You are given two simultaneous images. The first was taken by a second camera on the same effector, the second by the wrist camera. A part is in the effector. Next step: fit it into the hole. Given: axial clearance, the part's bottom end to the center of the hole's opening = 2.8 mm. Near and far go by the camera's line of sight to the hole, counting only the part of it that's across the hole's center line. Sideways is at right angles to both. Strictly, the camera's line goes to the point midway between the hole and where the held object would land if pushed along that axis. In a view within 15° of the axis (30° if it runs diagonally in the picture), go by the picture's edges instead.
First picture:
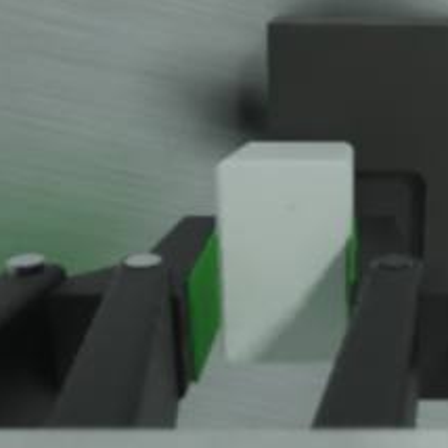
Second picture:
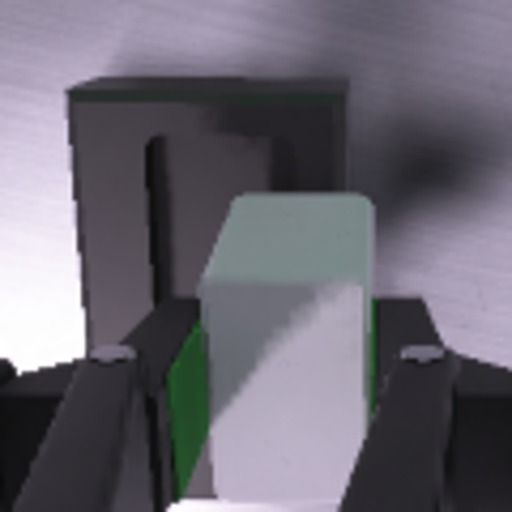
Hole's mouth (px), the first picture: x=365, y=256
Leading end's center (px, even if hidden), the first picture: x=299, y=227
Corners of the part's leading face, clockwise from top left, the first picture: x=247, y=146, x=348, y=146, x=348, y=305, x=251, y=305
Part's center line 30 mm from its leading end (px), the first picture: x=286, y=261
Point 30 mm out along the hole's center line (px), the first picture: x=366, y=314
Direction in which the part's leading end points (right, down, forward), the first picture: [0.00, -0.21, 0.98]
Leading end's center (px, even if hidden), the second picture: x=305, y=295
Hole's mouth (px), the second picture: x=223, y=248
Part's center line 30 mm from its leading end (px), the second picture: x=290, y=385
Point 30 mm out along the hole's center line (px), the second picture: x=190, y=303
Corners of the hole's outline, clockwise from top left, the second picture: x=143, y=134, x=295, y=136, x=297, y=354, x=155, y=353
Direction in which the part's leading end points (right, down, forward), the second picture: [0.00, -0.43, 0.90]
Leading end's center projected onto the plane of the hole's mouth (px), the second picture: x=307, y=290
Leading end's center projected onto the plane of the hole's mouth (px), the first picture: x=300, y=223
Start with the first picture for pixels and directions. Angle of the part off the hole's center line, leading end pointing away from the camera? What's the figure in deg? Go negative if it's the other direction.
6.6
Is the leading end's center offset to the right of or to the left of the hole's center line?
Left
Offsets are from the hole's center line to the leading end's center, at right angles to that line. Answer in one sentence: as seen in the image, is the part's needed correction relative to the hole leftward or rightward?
Its needed correction is rightward.
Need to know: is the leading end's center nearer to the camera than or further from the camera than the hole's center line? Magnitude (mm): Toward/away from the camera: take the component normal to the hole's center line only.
Nearer, 5.3 mm
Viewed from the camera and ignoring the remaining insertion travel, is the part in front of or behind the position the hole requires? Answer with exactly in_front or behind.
in_front
